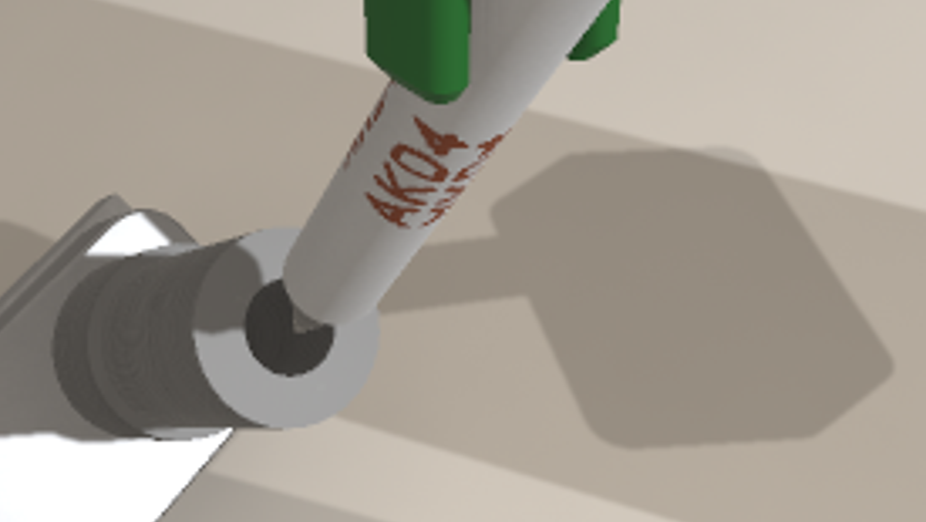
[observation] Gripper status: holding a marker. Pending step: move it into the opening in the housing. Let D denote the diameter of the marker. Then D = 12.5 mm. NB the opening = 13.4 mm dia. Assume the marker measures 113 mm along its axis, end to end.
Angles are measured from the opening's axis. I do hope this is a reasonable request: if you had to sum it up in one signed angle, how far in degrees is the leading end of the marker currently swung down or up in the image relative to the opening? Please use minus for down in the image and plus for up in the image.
-20°

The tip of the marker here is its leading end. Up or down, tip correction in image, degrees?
Up 20°

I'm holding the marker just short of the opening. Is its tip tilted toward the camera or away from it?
Away from the camera.

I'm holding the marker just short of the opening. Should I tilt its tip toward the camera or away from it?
Toward the camera.

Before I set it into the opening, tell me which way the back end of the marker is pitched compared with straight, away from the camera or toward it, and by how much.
Toward the camera by 7°
